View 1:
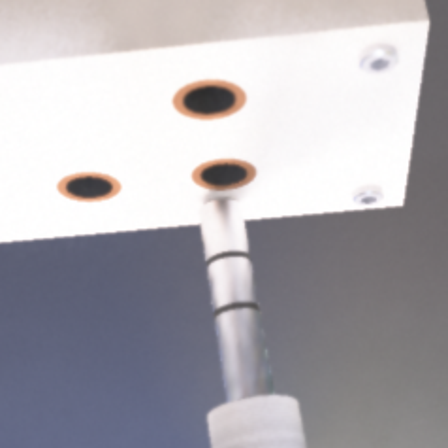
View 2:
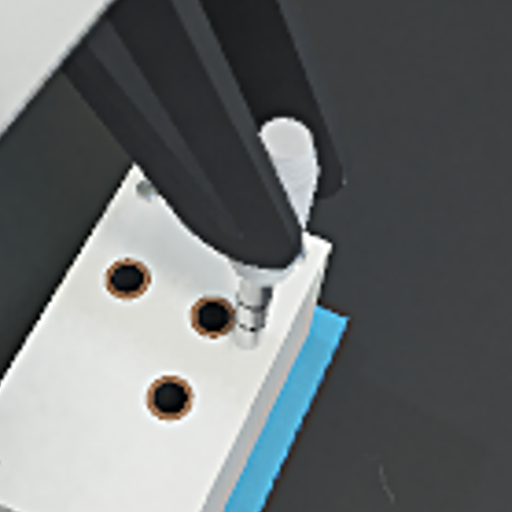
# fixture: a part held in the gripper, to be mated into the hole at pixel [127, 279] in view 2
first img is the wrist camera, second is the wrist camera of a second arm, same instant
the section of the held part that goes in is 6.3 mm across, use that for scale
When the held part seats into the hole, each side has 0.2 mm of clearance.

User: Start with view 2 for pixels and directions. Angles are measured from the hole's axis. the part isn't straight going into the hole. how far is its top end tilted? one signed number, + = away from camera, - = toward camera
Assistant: +4°

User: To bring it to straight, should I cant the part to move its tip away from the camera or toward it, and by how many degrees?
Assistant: Tip away from the camera, 4°

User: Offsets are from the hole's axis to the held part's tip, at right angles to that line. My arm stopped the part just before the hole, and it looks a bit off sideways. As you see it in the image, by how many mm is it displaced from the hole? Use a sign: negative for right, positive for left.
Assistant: -24 mm

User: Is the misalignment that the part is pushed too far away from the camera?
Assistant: No

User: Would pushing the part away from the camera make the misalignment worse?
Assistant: No

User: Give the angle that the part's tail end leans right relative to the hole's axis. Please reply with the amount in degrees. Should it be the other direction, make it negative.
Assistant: 3

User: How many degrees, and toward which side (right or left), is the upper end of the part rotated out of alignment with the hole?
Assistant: 3° to the right

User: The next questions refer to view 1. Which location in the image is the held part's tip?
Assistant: x=218, y=203

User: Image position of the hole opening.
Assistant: x=209, y=100

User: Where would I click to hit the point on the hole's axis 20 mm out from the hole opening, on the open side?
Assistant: x=218, y=250

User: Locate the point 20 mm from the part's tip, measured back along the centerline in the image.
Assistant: x=240, y=335

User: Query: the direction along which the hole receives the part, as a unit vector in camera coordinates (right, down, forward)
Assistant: [-0.04, -0.83, 0.56]

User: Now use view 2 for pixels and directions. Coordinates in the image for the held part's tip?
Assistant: x=246, y=338

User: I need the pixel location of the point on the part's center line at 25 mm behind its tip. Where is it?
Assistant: x=259, y=271

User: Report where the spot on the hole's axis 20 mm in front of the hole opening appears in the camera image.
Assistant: x=122, y=230

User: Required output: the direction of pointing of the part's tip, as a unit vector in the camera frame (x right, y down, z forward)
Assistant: [-0.07, 0.52, 0.85]

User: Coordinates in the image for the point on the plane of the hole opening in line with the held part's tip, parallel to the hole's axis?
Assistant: x=246, y=339

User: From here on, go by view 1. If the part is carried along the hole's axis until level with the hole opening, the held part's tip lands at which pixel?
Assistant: x=218, y=201
